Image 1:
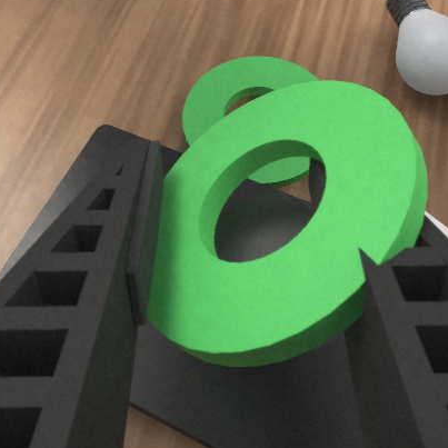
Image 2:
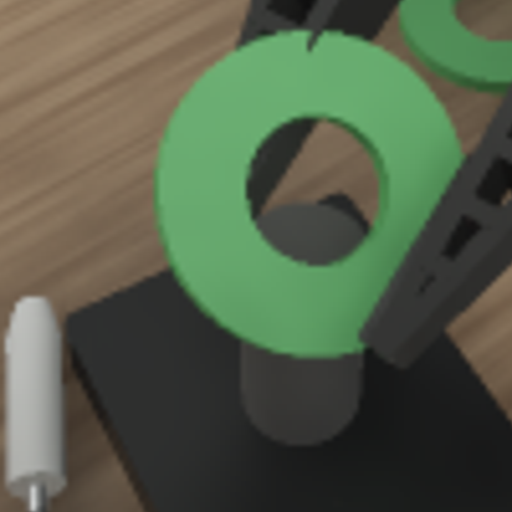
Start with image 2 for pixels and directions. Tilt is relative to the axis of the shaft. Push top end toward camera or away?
away
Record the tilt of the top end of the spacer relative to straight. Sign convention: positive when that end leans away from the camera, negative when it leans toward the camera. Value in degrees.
-31°
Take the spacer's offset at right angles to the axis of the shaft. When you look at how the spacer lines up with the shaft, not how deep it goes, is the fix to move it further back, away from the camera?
No
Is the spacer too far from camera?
Yes
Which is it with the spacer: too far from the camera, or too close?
Too far from the camera, 0.8 mm.
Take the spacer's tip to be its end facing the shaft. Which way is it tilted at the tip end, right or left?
left
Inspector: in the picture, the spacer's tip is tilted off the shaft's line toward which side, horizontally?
Left
